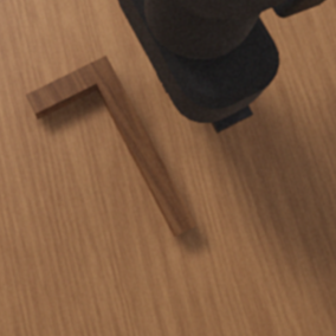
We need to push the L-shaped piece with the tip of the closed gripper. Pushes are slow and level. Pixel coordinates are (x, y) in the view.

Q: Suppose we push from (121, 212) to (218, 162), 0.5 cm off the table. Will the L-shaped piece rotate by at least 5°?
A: Yes.
